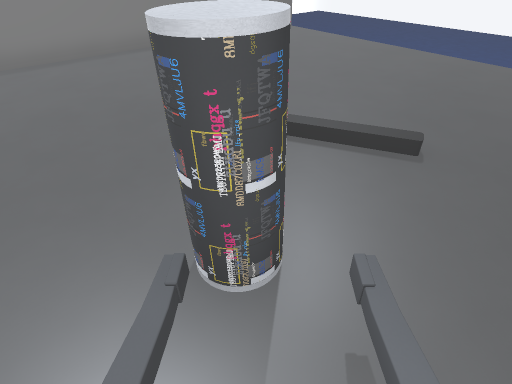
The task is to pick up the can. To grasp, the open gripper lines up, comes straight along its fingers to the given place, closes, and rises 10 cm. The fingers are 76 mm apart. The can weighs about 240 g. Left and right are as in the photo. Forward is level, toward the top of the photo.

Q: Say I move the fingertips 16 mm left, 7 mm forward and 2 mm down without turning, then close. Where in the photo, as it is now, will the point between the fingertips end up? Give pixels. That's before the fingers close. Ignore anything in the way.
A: (235, 255)

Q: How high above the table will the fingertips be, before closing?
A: 32 mm

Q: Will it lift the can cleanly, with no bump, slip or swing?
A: No
